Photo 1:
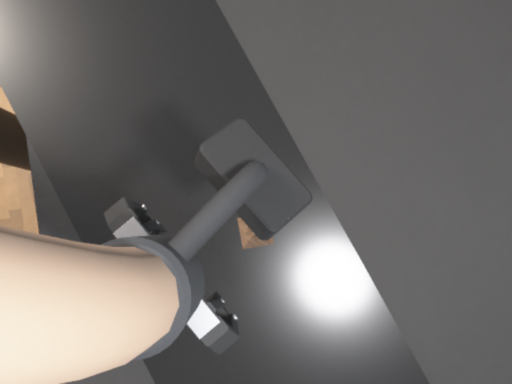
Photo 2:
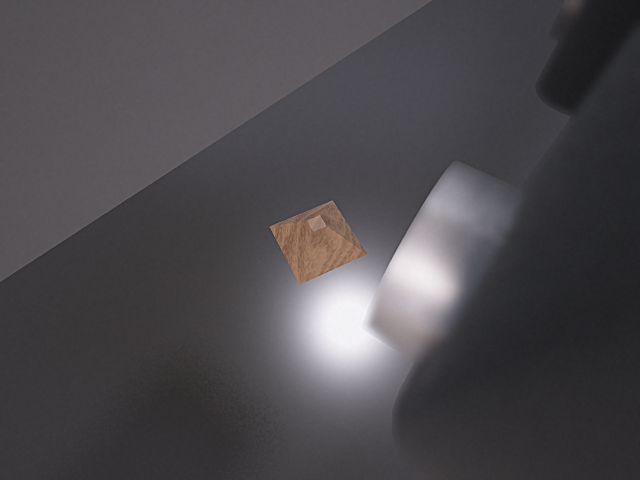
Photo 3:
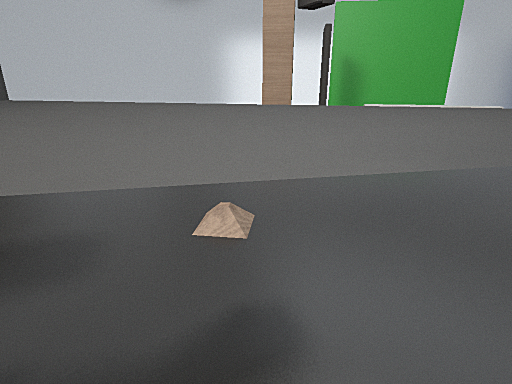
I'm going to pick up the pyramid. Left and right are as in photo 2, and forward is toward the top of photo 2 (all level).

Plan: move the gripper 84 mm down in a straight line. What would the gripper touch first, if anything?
Nothing
